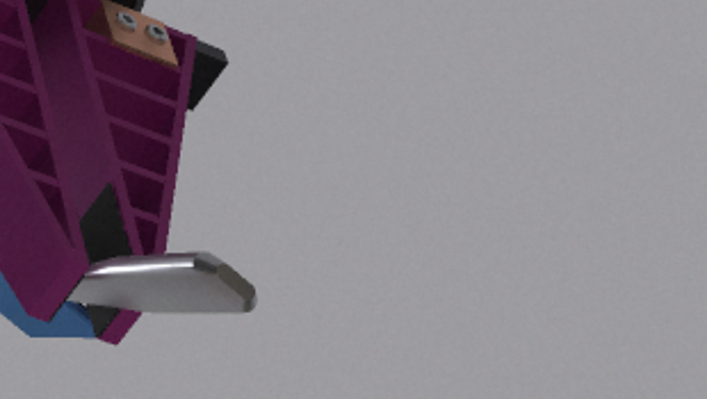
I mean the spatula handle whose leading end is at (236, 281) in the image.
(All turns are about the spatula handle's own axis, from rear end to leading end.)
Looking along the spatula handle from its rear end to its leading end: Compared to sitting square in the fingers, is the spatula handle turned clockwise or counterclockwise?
counterclockwise
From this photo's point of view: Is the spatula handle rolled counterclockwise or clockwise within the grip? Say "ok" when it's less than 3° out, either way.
clockwise
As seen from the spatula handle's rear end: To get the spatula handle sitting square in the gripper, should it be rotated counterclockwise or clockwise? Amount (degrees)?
clockwise, 20°
